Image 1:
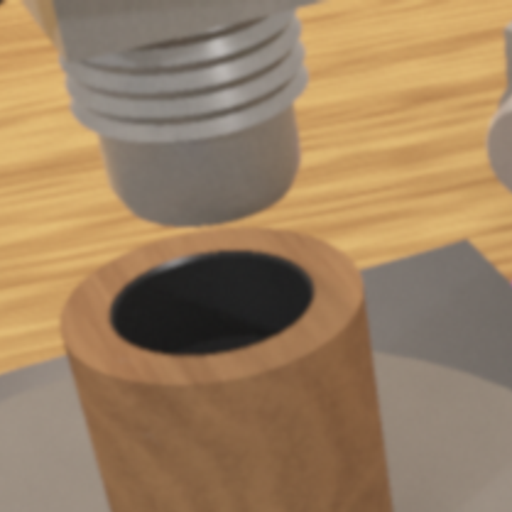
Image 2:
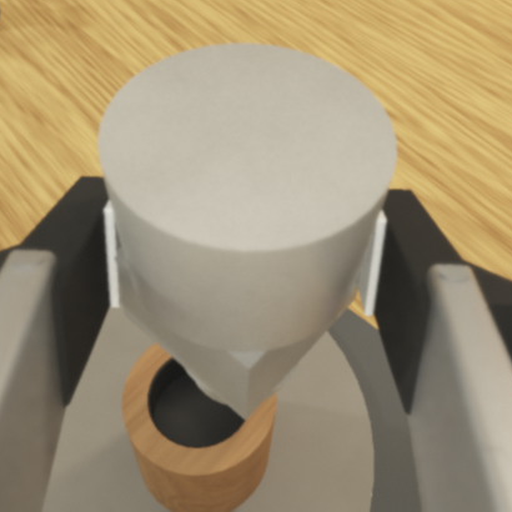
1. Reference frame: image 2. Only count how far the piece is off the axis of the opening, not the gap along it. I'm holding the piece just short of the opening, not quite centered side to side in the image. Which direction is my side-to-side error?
Rightward.

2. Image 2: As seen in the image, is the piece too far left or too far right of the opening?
Too far right

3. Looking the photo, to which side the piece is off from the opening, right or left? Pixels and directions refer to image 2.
Right

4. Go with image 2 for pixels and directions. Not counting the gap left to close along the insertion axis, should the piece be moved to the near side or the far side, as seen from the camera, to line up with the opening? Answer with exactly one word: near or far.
near

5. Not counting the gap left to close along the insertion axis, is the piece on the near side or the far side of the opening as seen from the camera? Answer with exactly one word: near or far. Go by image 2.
far

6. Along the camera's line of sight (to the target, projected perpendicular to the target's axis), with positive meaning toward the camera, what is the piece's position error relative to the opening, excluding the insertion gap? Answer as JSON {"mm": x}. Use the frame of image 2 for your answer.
{"mm": -4}
